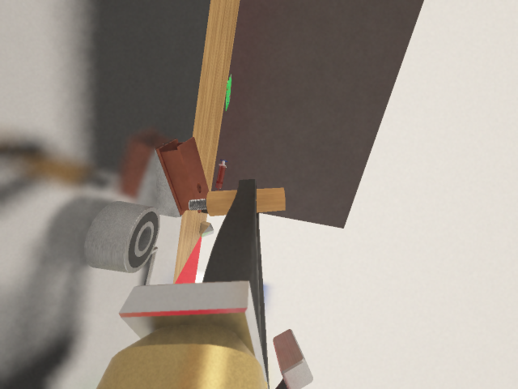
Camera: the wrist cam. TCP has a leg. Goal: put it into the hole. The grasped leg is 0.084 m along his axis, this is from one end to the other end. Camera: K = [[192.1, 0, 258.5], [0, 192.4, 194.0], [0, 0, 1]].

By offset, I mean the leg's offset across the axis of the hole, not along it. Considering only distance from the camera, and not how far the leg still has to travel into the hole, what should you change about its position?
Move it farther from the camera

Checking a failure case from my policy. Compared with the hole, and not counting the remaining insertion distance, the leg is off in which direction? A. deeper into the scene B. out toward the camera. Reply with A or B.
B

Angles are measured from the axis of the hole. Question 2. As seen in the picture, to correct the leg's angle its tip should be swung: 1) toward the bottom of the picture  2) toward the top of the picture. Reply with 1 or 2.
1

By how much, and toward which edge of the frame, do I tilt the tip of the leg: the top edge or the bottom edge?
2° toward the bottom edge
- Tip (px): [190, 205]
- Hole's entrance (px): [199, 188]
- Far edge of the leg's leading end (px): [192, 204]
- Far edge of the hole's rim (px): [201, 188]
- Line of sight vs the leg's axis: 68°
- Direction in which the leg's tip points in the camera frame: [-1.00, 0.07, 0.04]
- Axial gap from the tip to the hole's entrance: 0.3 mm
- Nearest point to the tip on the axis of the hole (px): [199, 187]
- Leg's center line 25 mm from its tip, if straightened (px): [217, 202]
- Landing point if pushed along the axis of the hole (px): [190, 205]
